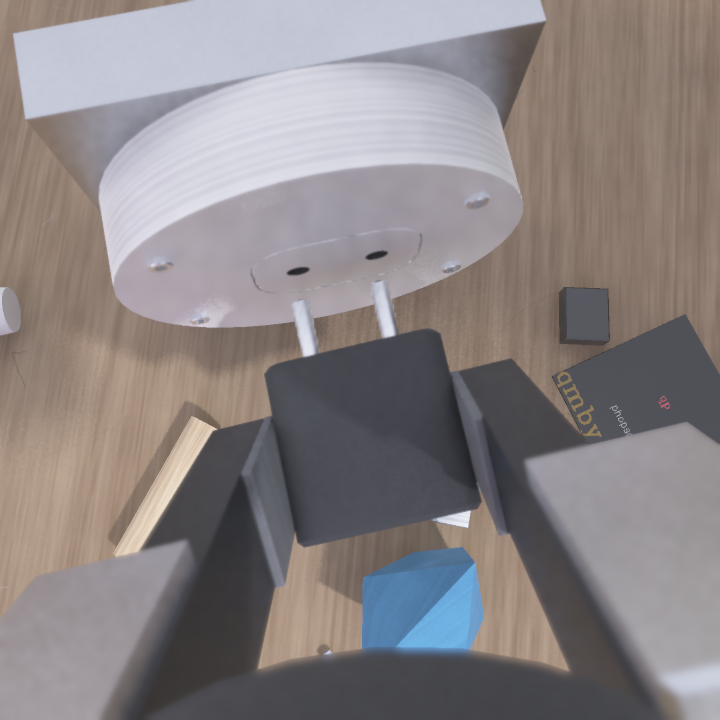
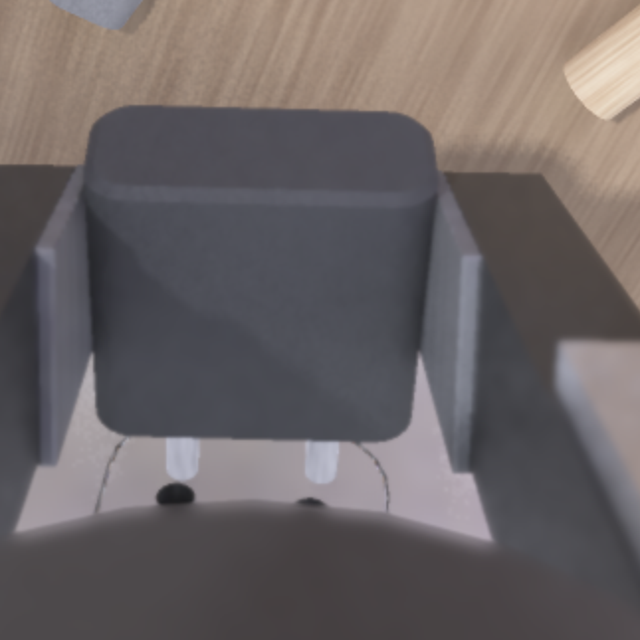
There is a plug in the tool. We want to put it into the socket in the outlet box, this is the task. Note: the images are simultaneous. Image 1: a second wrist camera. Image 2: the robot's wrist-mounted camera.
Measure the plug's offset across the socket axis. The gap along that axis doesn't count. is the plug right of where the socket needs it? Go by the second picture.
yes
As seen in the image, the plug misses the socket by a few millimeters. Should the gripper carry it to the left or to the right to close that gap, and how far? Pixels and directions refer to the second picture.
To the left, 1.1 mm
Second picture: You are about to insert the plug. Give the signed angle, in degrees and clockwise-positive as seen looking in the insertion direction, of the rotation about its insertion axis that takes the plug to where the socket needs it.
+6°
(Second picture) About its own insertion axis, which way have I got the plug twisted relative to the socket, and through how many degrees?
Counterclockwise, through 6 degrees.
